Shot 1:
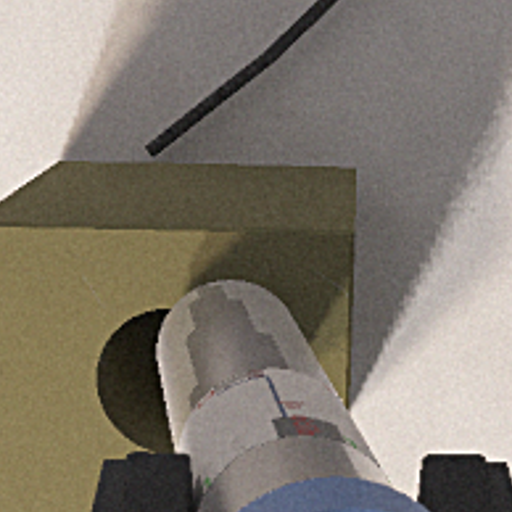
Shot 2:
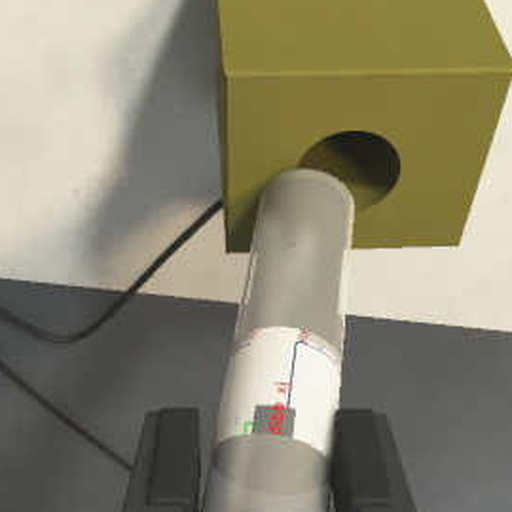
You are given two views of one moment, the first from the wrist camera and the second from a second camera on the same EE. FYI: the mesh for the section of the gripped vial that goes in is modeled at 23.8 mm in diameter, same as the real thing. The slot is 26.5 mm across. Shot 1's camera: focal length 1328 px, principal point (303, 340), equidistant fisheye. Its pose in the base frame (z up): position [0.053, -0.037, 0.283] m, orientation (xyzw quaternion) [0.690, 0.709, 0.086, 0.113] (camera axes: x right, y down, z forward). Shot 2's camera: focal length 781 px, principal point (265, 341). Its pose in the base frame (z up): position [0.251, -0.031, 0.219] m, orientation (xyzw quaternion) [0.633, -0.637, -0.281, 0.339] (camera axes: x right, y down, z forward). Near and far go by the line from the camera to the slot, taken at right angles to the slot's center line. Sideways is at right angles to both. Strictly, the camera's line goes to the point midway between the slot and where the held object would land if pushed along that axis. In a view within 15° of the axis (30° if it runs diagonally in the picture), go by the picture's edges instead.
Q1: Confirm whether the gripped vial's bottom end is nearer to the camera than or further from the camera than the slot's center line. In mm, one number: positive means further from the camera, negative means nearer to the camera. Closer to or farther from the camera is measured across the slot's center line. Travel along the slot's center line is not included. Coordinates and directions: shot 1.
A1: -10.2
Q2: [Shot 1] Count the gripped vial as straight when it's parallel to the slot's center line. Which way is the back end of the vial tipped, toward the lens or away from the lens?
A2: Toward the lens
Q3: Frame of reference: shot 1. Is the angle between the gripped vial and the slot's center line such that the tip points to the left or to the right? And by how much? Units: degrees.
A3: left, 11°
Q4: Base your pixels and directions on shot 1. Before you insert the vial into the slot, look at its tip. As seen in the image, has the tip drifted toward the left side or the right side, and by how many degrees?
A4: The left side, 11 degrees
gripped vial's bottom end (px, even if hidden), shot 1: (227, 348)
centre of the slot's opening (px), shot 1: (171, 382)
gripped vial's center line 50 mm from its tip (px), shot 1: (268, 454)
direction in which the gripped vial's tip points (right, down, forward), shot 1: [-0.16, -0.27, 0.95]
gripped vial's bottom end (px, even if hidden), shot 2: (307, 203)
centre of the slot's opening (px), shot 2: (347, 174)
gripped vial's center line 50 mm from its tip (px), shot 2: (285, 361)
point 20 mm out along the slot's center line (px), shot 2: (359, 230)
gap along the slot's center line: 2.2 mm
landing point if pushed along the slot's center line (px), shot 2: (306, 197)
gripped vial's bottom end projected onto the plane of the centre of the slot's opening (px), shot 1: (229, 344)
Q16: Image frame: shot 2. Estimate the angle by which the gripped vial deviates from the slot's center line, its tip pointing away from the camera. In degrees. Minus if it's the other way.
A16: +2
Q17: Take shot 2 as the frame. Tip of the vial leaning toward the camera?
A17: No
